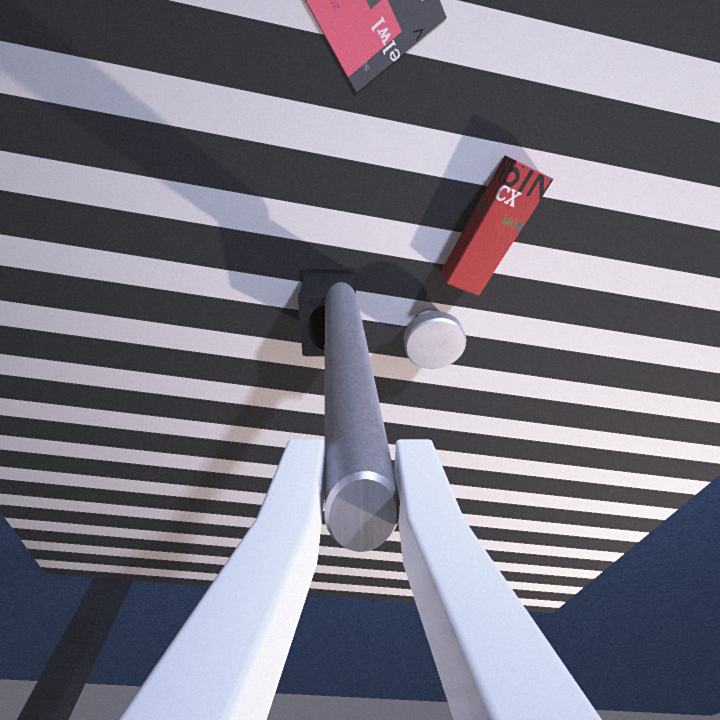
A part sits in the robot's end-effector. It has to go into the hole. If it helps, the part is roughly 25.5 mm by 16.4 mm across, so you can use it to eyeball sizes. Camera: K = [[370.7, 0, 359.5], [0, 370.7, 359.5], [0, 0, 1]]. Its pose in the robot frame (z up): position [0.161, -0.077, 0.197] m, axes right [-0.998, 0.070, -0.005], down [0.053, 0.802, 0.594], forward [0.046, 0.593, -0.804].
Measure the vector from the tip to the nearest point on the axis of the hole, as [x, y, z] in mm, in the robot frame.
[9.9, 14.2, 0.0]

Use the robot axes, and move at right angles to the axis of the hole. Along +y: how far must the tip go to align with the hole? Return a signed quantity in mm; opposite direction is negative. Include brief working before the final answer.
Move right ≈ -6.6 mm, along [-0.98, 0.22, 0.00]
Move farther from the camera ≈ 16.1 mm, along [0.22, 0.98, 0.00]
y: -6.6 × 0.22 + 16.1 × 0.98 = 14.3 mm
Answer: 14.3

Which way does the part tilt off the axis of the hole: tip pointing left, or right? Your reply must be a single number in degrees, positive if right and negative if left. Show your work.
Tip at (341, 306)
50 mm back along its center line: (346, 356)
If it were straight, that would be at (335, 369)
The difference has a component of 9.0 px right
At about 2.65 px/mm, that's 9.0 / 2.65 = 3.4 mm
Its tail end leans asin(3.4 / 50) = 4° that way, so its tip points left
Answer: -4

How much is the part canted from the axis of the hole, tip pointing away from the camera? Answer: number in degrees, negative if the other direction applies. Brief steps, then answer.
If it were straight, the part would be seen about 28° from end-on
It's seen about 22° from end-on
Its tail end leans 28 - 22 = 6° closer to the camera, so its tip points farther from the camera
Answer: 6

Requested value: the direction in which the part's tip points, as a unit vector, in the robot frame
[0.09, 0.11, -0.99]

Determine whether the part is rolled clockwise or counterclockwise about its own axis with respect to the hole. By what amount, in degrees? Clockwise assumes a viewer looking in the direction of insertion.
2° counterclockwise

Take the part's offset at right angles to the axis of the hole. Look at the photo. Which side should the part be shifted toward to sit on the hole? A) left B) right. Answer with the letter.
A

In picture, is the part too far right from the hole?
Yes

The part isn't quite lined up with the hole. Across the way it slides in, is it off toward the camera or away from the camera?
toward
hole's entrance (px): (325, 329)
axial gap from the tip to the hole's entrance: 3.4 mm
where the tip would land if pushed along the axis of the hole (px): (341, 303)
